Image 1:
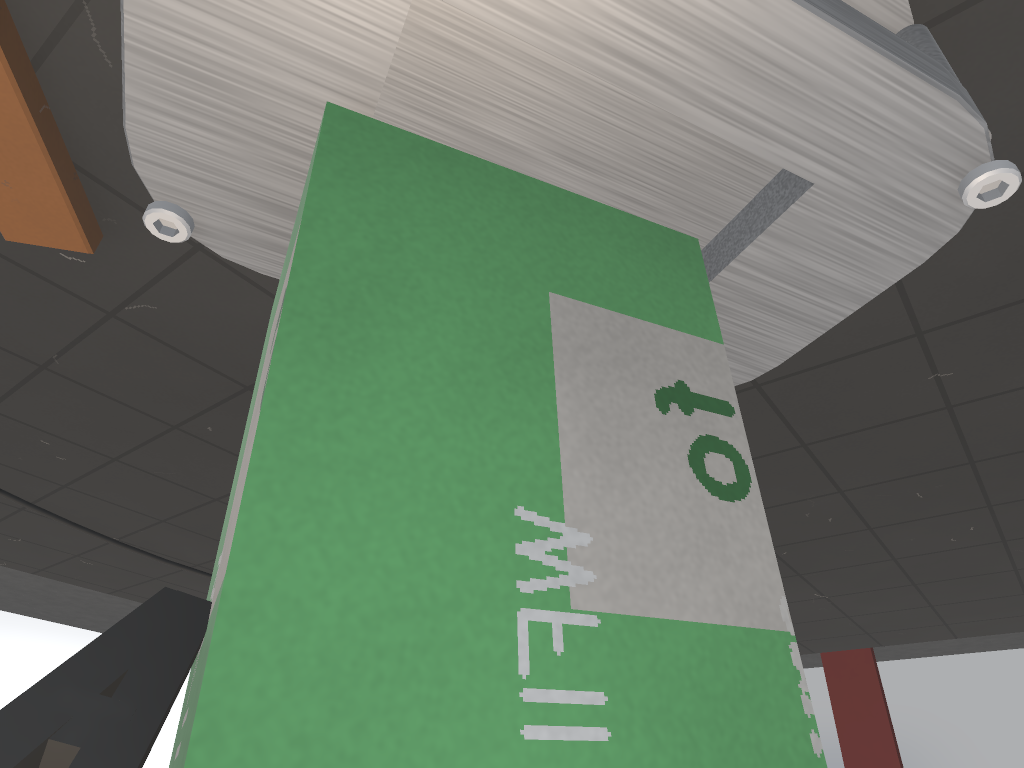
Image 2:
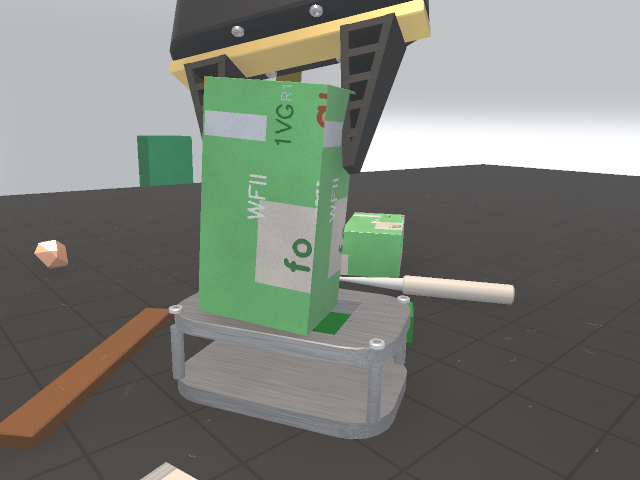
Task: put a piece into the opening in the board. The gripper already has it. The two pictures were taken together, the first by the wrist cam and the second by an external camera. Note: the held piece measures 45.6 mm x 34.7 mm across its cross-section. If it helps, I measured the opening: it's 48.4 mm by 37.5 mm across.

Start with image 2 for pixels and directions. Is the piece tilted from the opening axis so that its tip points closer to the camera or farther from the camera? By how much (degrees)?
farther, 1°
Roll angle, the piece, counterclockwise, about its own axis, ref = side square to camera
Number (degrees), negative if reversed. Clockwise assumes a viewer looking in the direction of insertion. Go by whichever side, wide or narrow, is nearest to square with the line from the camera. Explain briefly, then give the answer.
Across its tip, its midline runs from [221, 296] to [323, 319]
Square to the camera, that would run from [213, 304] to [326, 310]
So it's rolled about 25° clockwise
Final answer: -25
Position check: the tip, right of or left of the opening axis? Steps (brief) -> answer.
Tip at [270, 307], opening at [294, 308]
Gap along the axis ≈ 3.2 mm
Pushed straight in, it lands at [270, 314]
Its miss has a component of 23.8 px left
Scale that way ≈ 2.41 px/mm
Offset = 23.8 / 2.41 = 9.9 mm
Final answer: left
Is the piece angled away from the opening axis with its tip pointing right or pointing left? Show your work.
Tip at [270, 307]
50 mm back along its center line: [278, 185]
If it were straight, that would be at [270, 184]
The difference has a component of 7.9 px right
At about 2.62 px/mm, that's 7.9 / 2.62 = 3.0 mm
Its back end leans asin(3.0 / 50) = 3° that way, so its tip points left
Final answer: left
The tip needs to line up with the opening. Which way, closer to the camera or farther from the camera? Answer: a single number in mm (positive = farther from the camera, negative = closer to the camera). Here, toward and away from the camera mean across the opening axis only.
6.8
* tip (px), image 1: [473, 274]
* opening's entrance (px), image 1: [552, 221]
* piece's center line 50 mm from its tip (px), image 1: [468, 692]
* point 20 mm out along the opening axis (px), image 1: [552, 348]
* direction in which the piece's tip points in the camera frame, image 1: [-0.02, -0.84, 0.55]
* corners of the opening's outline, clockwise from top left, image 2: [221, 315], [263, 288], [361, 302], [334, 334]
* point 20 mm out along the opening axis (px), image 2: [295, 263]
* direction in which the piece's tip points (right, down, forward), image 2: [-0.08, 0.97, 0.24]
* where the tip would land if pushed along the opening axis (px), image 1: [475, 257]
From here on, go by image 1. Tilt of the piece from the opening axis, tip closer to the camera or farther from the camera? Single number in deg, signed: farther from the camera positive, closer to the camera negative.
-1
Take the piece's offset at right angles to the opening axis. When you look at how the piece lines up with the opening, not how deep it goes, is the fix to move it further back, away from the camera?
No
